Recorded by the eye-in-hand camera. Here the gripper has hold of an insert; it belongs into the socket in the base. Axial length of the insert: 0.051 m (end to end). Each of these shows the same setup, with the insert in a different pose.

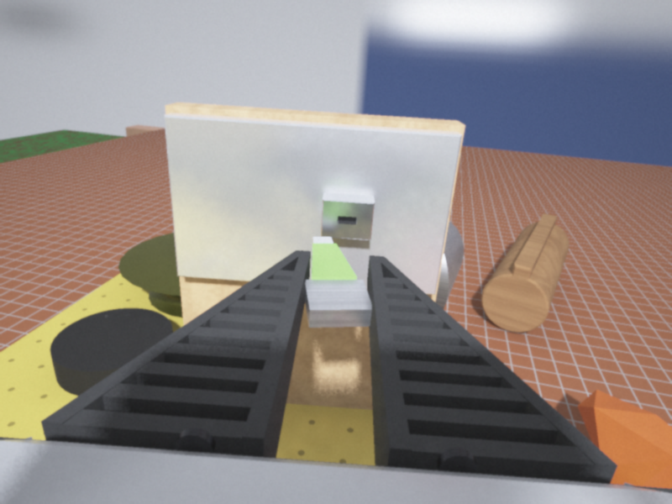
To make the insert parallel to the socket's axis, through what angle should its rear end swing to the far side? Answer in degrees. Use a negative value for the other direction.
0
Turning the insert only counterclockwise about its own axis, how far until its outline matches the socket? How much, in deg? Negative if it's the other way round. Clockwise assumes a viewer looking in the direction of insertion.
0
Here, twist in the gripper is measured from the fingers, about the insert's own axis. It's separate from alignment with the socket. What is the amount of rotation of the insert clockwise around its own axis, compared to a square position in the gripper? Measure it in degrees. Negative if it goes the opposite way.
0
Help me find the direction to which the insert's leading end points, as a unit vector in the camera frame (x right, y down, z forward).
[-0.12, -0.41, 0.91]

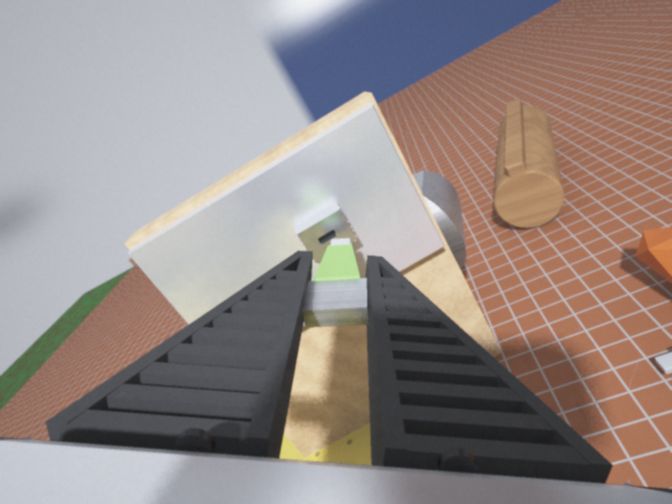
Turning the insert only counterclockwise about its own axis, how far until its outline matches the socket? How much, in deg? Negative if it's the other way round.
25
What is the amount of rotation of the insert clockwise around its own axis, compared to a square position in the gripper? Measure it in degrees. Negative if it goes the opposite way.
-8
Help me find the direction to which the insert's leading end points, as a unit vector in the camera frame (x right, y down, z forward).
[0.04, -0.39, 0.92]

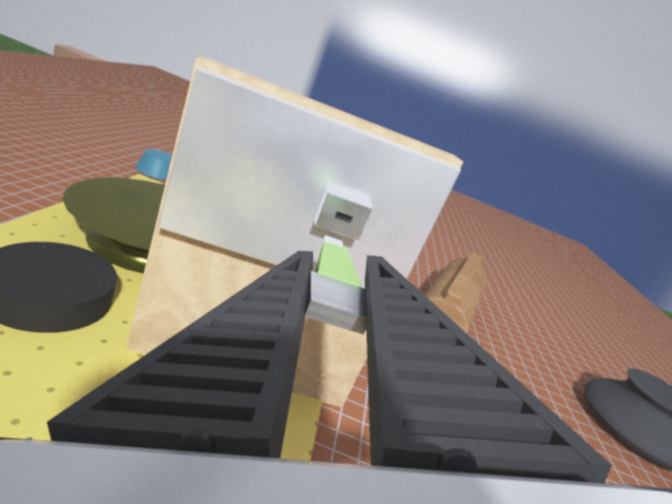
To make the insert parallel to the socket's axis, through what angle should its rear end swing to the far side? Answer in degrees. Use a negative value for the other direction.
1
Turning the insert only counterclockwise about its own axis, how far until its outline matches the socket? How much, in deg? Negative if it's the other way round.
0
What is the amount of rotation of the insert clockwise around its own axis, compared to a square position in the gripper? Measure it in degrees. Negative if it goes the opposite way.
17
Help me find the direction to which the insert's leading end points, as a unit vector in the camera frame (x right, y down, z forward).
[-0.03, -0.39, 0.92]

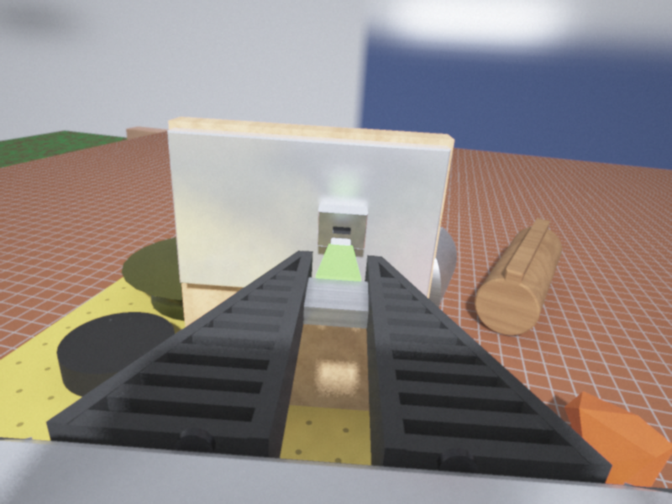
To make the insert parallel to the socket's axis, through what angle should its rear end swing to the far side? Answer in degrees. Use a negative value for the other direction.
0
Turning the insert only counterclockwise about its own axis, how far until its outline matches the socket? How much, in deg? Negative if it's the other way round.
0
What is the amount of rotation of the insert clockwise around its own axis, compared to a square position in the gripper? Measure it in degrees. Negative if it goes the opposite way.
0
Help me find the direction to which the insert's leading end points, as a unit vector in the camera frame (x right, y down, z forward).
[0.04, -0.39, 0.92]

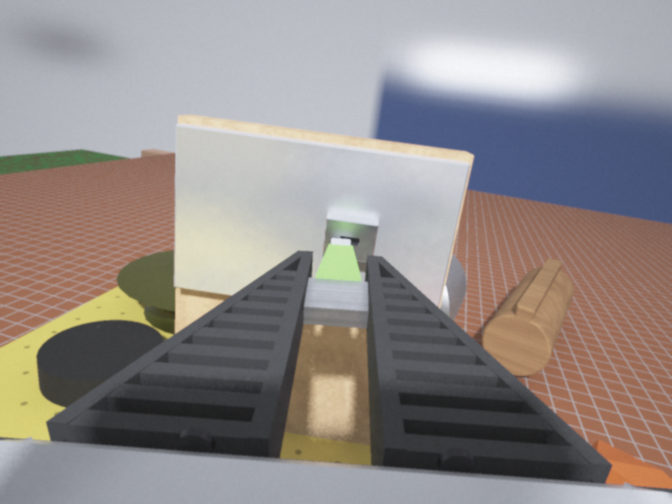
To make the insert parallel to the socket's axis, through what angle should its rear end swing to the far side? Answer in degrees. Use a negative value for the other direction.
-4
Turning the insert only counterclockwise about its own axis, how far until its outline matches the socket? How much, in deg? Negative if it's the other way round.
-3
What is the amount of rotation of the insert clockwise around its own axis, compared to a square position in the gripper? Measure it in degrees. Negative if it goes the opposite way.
0
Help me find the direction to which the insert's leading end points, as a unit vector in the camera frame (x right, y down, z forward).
[0.04, -0.39, 0.92]

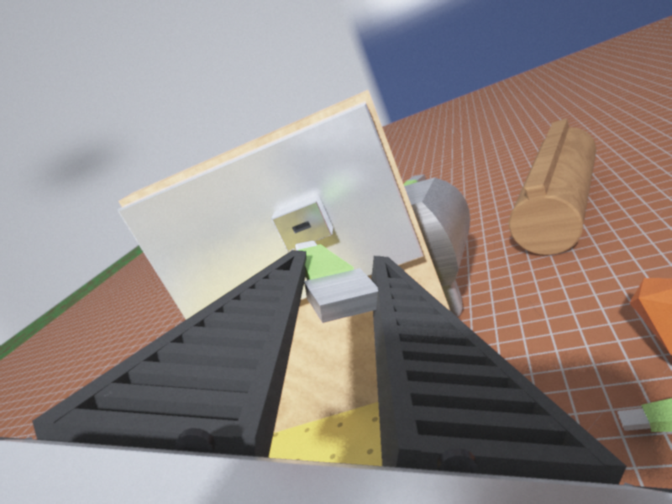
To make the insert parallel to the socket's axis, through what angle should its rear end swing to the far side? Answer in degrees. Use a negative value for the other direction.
9
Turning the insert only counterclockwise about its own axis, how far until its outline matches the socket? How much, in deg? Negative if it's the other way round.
17
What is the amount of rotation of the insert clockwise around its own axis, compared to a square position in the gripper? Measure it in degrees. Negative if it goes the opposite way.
-11
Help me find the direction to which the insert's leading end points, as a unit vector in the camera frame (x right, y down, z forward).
[-0.29, -0.31, 0.91]

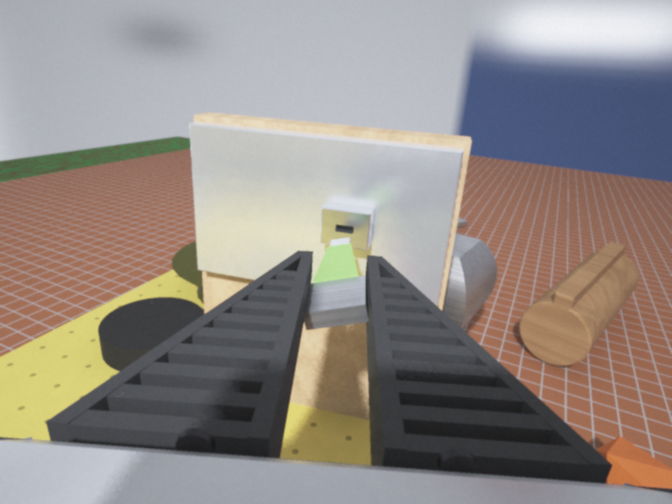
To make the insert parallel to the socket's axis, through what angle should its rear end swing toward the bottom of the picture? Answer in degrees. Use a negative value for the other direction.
-2
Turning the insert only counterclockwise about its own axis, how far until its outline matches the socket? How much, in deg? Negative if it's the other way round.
-14
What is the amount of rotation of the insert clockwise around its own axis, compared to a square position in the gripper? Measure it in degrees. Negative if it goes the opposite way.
-14
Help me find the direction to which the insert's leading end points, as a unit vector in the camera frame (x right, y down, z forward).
[0.04, -0.39, 0.92]

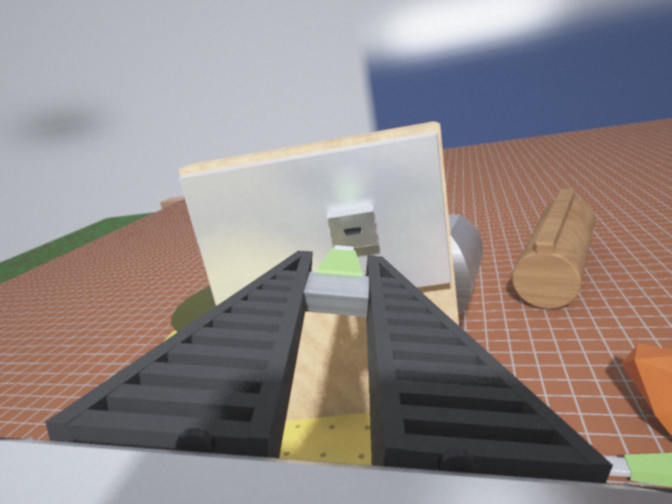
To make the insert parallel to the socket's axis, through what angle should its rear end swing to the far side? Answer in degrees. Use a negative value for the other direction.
4
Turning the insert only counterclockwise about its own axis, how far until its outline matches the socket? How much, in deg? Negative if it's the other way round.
14
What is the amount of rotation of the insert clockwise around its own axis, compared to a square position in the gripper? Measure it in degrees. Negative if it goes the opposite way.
0
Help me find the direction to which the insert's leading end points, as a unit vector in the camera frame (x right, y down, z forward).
[0.07, -0.27, 0.96]
